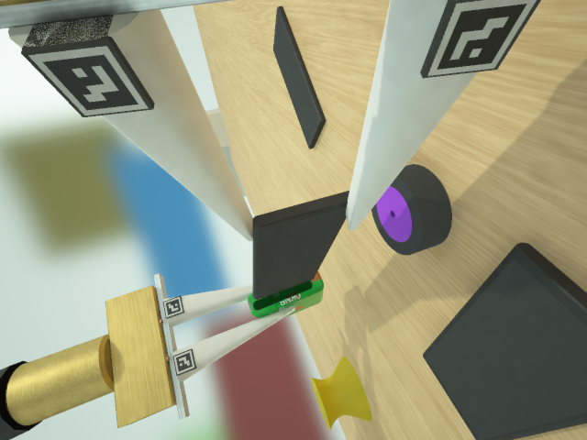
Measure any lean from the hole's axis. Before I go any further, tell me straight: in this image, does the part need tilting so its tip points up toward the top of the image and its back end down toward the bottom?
Yes
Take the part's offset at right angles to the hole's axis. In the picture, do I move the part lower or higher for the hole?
Move it lower in the picture.
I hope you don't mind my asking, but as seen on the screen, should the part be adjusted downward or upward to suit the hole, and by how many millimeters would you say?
Downward, 3.8 mm
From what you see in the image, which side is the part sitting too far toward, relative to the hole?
The right
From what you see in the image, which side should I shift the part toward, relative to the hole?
The left
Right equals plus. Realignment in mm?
-3.1 mm
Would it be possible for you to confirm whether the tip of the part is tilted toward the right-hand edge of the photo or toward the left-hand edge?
It is tilted toward the left-hand edge.
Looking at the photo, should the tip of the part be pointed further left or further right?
It should be pointed further right.
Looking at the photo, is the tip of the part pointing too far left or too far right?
It's pointing too far left.
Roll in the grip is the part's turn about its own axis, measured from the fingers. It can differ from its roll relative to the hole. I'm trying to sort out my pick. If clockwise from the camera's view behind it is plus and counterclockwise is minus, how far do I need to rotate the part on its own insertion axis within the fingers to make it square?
17°
